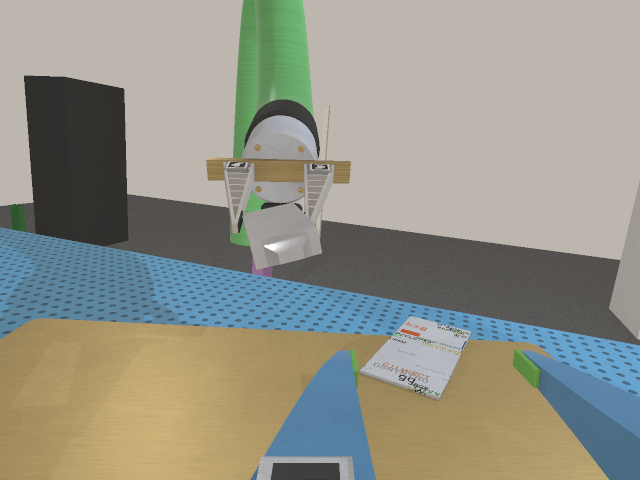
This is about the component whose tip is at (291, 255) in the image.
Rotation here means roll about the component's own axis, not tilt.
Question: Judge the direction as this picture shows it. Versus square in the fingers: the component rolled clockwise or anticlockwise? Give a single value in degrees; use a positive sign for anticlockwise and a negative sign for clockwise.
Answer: 13
